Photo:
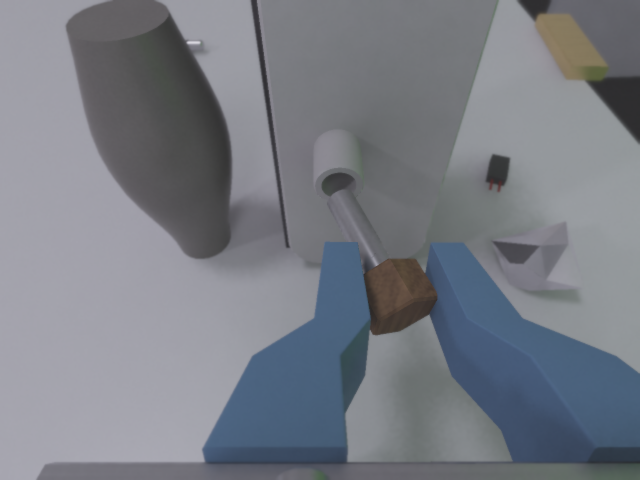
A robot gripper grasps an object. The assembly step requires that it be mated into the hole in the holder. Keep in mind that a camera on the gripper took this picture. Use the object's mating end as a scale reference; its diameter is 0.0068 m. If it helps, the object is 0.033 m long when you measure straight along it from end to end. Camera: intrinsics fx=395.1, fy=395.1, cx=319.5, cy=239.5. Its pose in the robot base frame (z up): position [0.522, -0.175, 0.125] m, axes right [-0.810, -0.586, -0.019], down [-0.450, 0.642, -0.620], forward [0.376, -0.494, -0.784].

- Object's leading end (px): (339, 198)
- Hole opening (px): (339, 185)
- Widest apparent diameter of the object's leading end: 25 px
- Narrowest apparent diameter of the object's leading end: 14 px
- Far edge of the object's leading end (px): (339, 205)
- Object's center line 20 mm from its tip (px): (376, 264)
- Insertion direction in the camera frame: [-0.01, -0.78, 0.62]
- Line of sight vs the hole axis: 44°
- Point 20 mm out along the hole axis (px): (342, 251)
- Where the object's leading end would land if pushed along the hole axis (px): (338, 186)
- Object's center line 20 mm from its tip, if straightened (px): (343, 267)
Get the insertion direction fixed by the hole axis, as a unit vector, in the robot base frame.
[0.59, -0.81, 0.00]
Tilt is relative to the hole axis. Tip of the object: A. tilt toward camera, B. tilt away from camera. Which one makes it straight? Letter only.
B
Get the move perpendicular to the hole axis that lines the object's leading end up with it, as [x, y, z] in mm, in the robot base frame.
[0.0, 0.0, 0.1]
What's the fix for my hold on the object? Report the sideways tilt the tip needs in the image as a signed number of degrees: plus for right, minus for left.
21°
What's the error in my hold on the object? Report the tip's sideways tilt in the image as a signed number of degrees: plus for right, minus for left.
-21°
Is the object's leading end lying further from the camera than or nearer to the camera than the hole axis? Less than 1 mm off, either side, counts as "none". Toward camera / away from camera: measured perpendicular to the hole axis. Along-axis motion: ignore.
none
